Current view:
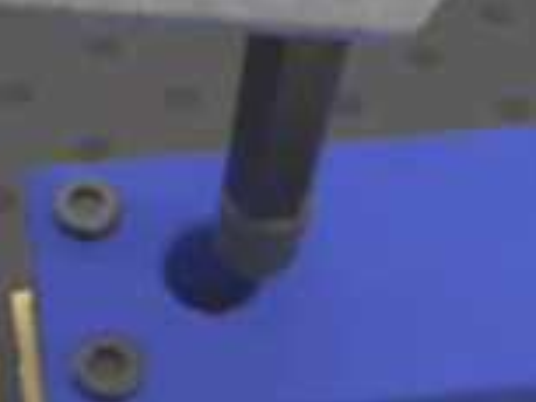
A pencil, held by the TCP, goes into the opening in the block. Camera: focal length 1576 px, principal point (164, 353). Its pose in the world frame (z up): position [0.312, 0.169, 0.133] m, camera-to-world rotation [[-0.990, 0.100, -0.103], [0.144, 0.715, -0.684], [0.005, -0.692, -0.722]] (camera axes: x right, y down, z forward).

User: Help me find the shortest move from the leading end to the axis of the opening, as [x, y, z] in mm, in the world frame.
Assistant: [3.8, 0.2, -0.1]

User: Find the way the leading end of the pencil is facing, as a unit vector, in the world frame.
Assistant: [0.00, -0.31, -0.95]

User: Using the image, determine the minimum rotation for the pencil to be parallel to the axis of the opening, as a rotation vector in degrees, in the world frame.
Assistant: [0, 0, 0]

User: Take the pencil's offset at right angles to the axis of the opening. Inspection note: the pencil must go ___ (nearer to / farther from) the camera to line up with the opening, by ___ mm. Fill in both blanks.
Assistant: Nearer to, 1.4 mm

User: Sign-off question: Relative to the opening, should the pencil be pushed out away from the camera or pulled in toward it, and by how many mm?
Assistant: In toward the camera, 1.4 mm

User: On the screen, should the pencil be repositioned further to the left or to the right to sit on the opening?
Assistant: It should be repositioned further to the left.

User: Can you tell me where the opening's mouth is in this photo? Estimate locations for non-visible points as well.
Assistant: (212, 266)

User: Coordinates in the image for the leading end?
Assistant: (255, 244)

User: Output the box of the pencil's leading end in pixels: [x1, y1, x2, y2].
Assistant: [223, 216, 288, 273]

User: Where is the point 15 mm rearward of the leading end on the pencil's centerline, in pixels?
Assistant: (274, 153)

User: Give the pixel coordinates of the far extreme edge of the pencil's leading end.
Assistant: (260, 216)

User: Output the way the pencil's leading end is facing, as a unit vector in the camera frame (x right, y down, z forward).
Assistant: [-0.05, 0.44, 0.90]

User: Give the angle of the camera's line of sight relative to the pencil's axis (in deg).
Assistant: 31°

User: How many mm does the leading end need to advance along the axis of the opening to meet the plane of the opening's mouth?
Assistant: 2.9 mm

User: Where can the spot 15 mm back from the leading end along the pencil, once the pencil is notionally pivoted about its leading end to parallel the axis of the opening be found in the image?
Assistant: (274, 153)

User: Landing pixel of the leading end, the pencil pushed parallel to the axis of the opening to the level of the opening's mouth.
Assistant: (252, 260)
